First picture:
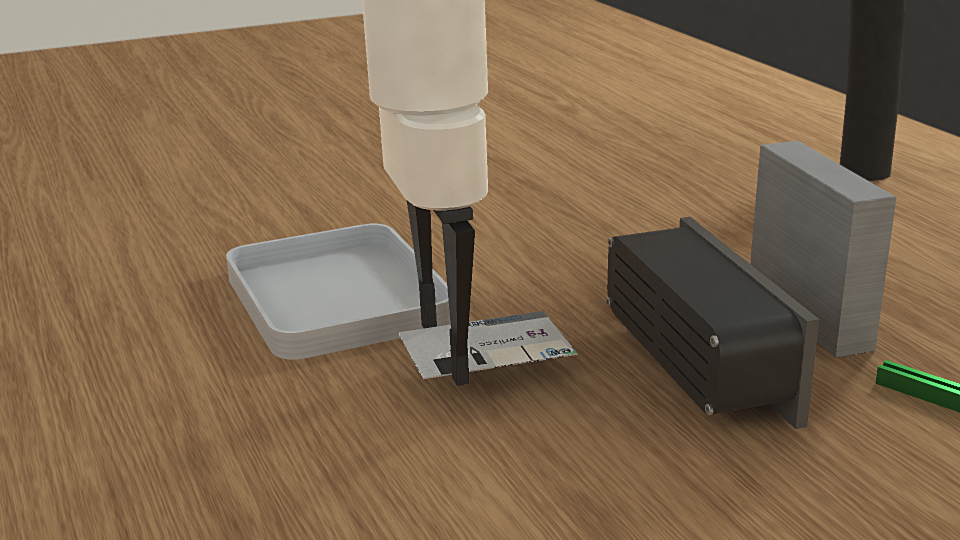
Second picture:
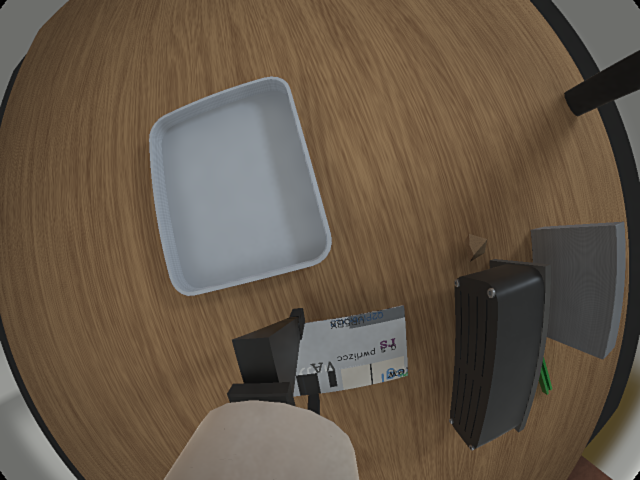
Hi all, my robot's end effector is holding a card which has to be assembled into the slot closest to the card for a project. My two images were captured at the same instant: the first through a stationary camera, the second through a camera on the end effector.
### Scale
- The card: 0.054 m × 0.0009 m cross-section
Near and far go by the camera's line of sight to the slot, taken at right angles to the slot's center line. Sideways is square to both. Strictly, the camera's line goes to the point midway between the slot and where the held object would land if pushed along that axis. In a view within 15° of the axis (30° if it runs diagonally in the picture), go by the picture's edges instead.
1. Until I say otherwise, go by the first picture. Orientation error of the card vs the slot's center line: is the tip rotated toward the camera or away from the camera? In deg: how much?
0 degrees
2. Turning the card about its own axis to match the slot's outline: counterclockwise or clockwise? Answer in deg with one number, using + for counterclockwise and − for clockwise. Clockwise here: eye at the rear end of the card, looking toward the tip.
0
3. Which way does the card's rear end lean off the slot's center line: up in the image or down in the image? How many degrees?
0 degrees
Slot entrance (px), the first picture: [632, 320]
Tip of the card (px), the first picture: [559, 332]
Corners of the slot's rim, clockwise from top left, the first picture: [614, 300], [652, 340], [652, 342], [614, 302]
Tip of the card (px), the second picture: [406, 342]
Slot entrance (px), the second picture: [461, 326]
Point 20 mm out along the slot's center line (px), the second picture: [437, 334]
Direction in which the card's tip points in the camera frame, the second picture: [0.99, -0.15, 0.03]
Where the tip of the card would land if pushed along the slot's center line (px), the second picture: [461, 326]
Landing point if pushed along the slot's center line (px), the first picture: [632, 320]
